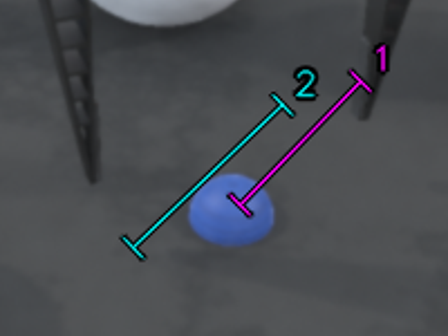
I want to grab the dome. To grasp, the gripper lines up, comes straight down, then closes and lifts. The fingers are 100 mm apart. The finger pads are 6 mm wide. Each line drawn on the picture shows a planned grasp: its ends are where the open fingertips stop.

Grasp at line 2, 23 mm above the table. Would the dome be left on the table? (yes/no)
yes
